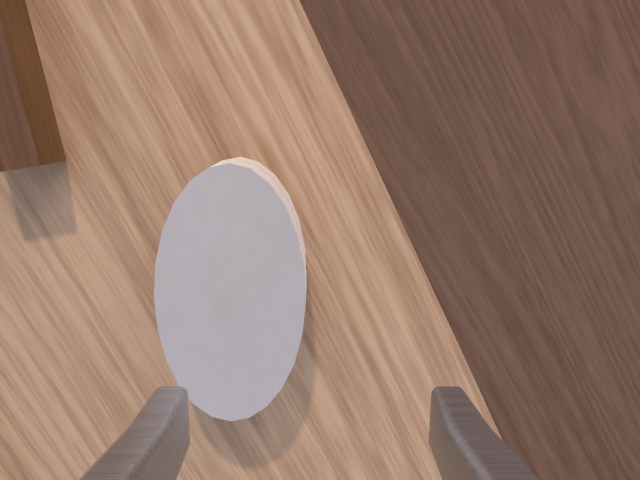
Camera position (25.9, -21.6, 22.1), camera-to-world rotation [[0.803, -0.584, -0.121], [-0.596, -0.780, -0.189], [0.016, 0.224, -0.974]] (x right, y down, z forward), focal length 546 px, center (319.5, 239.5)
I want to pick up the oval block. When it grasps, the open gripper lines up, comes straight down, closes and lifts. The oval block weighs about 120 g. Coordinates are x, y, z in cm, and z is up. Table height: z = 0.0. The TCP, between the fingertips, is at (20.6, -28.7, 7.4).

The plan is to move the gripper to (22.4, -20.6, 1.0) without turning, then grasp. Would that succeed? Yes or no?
No
